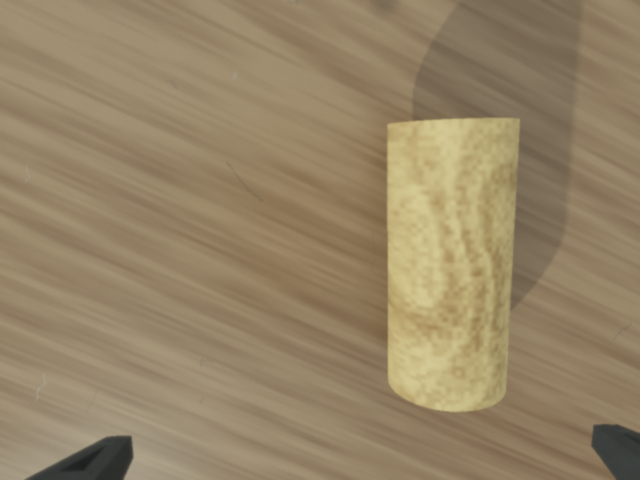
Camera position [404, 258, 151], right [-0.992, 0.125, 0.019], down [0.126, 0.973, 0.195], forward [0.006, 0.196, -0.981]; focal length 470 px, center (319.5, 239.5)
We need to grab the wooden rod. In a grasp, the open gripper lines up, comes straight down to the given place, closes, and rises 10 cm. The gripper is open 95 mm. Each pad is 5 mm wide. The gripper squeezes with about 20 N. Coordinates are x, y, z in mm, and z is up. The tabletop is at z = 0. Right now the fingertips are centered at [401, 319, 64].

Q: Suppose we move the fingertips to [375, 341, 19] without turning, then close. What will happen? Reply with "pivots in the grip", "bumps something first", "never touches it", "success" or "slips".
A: never touches it

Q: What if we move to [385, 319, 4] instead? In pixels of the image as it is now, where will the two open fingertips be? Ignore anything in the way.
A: [247, 326] and [532, 320]

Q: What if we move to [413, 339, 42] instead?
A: [133, 467] and [496, 458]
